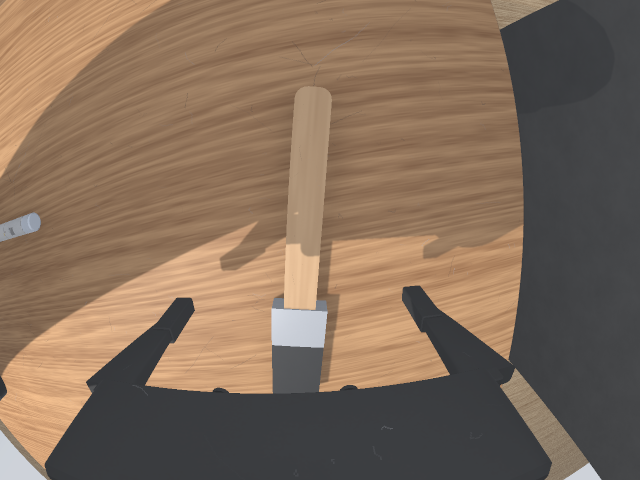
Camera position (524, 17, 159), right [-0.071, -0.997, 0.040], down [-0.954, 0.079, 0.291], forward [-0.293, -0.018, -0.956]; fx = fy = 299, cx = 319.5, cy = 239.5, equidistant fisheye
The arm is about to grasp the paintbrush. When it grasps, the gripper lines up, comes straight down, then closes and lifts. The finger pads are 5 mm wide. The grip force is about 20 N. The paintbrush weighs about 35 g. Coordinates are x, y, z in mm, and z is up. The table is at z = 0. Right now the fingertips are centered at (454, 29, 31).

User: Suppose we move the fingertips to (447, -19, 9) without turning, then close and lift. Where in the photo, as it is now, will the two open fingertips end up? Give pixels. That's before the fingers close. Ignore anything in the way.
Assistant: (289, 292) and (463, 278)

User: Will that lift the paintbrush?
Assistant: No.
